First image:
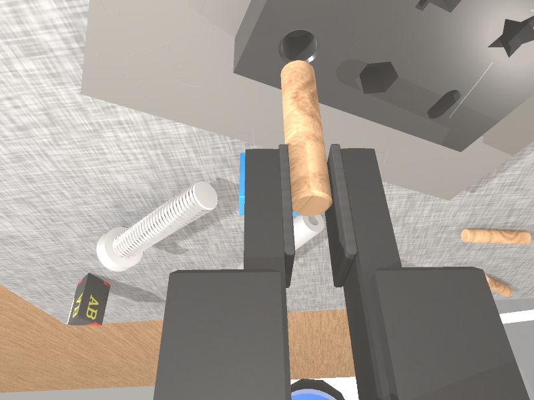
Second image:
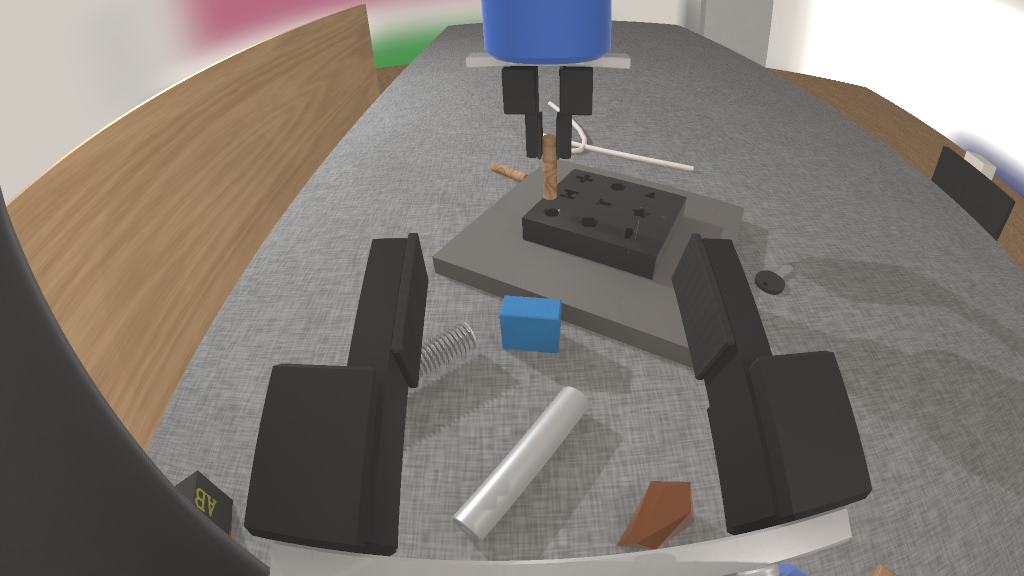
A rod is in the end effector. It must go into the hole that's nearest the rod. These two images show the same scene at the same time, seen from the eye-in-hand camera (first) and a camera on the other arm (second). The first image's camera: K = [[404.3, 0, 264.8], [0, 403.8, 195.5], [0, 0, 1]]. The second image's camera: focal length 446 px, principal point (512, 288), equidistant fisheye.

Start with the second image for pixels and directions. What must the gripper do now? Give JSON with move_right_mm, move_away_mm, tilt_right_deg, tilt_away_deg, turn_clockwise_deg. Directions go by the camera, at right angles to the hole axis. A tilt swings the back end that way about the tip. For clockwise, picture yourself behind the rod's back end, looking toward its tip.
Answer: {"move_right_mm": 1.2, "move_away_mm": -0.1, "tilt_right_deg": 0, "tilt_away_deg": 0, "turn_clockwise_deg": 0}
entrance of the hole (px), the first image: (299, 47)
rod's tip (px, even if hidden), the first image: (297, 72)
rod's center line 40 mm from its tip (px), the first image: (310, 200)
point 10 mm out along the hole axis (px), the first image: (301, 71)
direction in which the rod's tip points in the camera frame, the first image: [-0.02, -0.82, 0.58]
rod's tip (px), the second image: (549, 197)
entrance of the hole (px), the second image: (551, 211)
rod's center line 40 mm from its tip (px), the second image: (549, 138)
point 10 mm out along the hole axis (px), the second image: (551, 198)
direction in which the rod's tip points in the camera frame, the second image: [0.05, 0.75, 0.66]
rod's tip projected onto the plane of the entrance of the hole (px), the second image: (549, 211)
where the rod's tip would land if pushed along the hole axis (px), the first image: (294, 47)
